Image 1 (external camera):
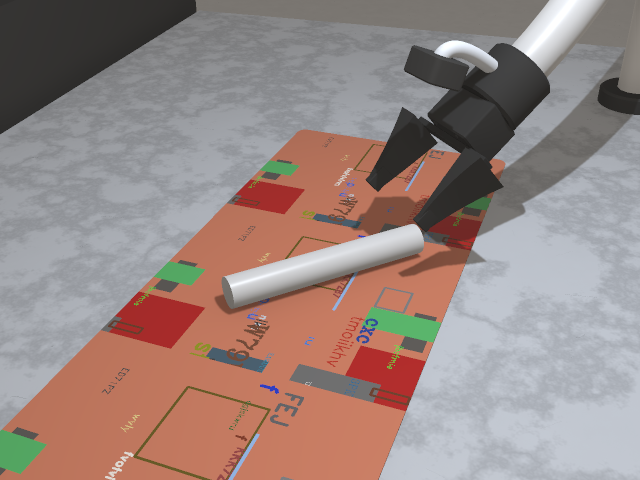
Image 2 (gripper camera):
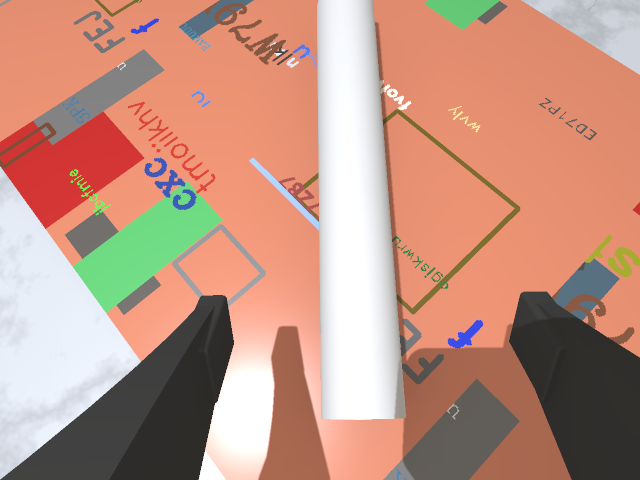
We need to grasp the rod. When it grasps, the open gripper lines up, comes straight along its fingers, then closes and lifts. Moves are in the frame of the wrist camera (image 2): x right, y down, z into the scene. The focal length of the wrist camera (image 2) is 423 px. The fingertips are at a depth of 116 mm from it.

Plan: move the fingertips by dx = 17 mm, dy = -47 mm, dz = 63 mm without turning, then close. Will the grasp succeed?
Yes
